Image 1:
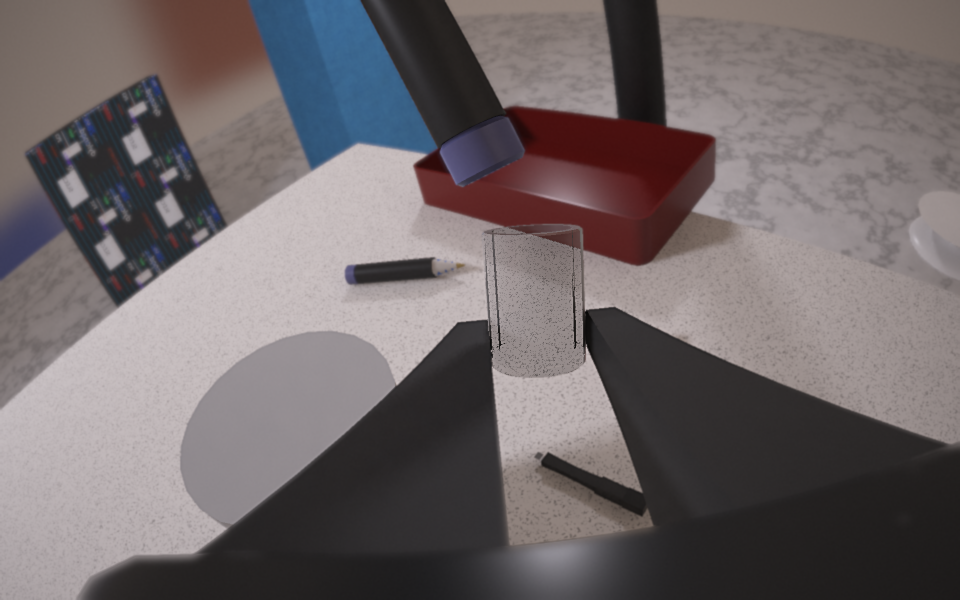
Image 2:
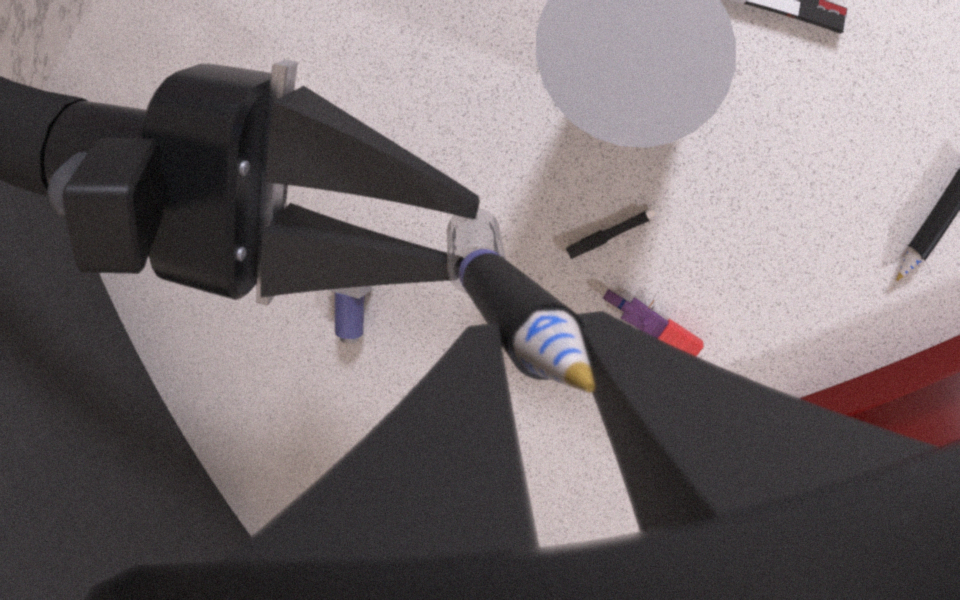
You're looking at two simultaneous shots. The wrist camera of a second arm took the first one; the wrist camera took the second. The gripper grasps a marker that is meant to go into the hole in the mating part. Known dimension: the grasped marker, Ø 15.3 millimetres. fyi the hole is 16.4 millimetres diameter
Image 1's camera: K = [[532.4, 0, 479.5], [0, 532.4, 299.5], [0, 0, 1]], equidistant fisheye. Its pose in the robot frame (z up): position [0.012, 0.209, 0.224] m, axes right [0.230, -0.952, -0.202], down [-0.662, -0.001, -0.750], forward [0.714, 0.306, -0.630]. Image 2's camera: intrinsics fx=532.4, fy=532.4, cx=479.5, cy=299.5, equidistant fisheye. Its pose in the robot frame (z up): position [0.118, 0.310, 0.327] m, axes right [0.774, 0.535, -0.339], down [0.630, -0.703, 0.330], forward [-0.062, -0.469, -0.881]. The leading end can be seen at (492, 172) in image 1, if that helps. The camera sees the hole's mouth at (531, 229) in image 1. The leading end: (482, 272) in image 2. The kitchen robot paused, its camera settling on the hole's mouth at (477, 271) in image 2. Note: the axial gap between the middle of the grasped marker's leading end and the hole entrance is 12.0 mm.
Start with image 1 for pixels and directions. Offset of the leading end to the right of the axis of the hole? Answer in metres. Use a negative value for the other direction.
-0.007

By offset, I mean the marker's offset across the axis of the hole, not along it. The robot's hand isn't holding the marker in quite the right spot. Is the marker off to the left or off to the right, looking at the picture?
It's off to the left.

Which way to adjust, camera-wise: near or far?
Far.

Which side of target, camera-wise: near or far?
Near.
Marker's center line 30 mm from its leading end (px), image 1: (425, 42)
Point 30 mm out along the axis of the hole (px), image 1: (522, 82)
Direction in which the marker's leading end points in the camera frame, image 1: [0.45, 0.87, 0.19]
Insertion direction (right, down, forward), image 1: [0.07, 0.97, 0.22]
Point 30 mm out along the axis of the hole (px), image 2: (483, 326)
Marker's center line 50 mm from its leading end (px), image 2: (521, 314)
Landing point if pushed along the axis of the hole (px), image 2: (480, 252)
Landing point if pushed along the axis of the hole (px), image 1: (497, 231)
